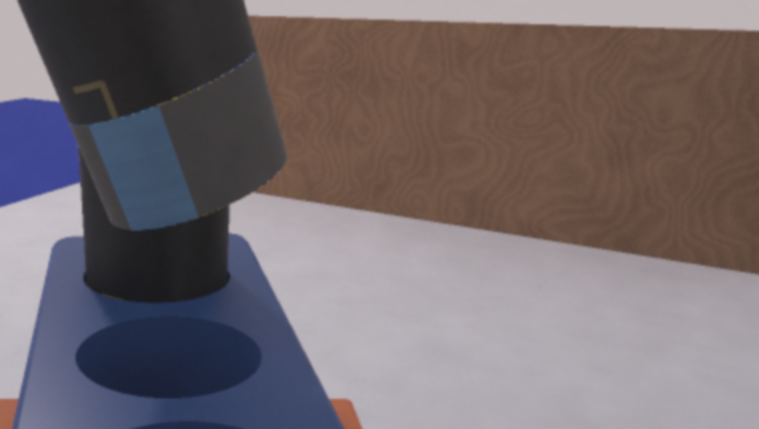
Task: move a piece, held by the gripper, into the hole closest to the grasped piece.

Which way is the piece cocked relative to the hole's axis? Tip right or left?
right

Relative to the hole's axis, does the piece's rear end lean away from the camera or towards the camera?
towards

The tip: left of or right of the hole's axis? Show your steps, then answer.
Tip at [196, 186], hole at [168, 353]
Gap along the axis ≈ 28.7 mm
Pushed straight in, it lands at [194, 334]
Its miss has a component of 26.2 px right
Scale that way ≈ 5.27 px/mm
Offset = 26.2 / 5.27 = 5.0 mm
=> right

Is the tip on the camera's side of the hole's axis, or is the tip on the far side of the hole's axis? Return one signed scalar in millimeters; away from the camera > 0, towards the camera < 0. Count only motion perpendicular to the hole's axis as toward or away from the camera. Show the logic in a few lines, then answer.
Tip at [196, 186], hole at [168, 353]
Gap along the axis ≈ 28.7 mm
Pushed straight in, it lands at [194, 334]
Its miss has a component of 18.8 px away from the camera
Scale that way ≈ 2.25 px/mm
Offset = 18.8 / 2.25 = 8.4 mm
=> +8.4

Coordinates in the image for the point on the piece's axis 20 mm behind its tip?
[157, 73]

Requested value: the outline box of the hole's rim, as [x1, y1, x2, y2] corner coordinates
[75, 316, 261, 398]

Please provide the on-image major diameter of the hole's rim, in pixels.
186

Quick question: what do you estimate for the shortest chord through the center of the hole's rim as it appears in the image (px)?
82
